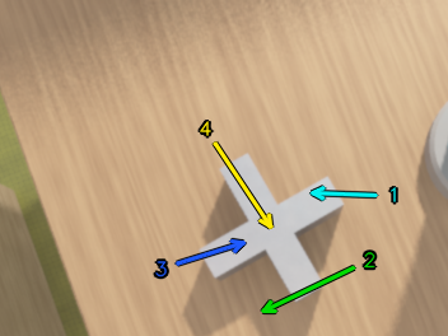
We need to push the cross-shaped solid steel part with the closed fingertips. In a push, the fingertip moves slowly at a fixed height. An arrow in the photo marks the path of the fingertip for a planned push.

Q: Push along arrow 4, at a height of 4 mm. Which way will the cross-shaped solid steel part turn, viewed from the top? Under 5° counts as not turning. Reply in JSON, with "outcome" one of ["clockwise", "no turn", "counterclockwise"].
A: {"outcome": "no turn"}
